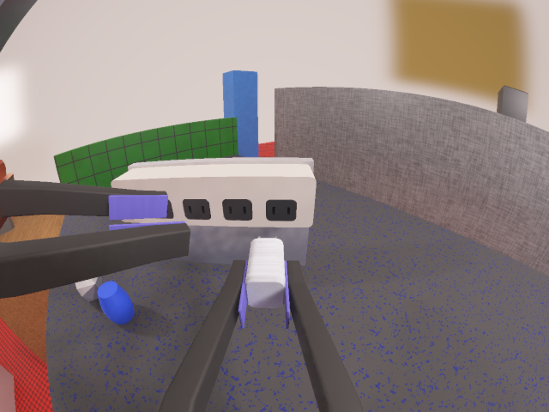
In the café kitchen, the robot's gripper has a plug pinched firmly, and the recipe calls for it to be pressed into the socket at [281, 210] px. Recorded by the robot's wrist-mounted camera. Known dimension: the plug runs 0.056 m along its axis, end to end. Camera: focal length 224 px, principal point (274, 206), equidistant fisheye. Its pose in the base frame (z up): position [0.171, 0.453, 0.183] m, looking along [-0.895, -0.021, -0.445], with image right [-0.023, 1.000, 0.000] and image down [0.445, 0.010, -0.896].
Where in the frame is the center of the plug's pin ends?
(267, 239)

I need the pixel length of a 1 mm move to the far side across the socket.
1.0

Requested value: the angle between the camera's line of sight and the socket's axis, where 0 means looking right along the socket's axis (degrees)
28°

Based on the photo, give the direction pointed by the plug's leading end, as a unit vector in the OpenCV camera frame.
[0.00, -0.44, 0.90]

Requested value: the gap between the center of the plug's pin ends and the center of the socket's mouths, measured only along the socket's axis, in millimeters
28.8 mm

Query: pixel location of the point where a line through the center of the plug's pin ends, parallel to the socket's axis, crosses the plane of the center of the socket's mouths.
(269, 220)

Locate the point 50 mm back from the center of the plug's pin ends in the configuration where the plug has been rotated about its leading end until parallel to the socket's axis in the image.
(263, 288)

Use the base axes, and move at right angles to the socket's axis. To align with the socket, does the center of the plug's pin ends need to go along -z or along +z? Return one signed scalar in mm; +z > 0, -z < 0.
+9.7

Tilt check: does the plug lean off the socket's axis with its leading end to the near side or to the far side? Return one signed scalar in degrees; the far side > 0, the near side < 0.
0

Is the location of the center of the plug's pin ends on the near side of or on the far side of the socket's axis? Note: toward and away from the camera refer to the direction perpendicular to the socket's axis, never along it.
Far side

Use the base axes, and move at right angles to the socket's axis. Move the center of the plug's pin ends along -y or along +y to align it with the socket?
+y

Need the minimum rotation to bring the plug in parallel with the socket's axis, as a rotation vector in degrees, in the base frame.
[0, 0, -1]

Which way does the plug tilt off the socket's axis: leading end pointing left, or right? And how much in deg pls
Left, 1°

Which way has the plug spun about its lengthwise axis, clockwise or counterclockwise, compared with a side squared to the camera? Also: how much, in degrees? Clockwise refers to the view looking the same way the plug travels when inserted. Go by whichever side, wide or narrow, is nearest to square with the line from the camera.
Counterclockwise, 3°

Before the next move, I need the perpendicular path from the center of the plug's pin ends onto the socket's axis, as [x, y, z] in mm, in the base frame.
[0.0, 10.1, 9.7]

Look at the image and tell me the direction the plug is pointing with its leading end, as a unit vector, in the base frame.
[-1.00, -0.02, 0.00]
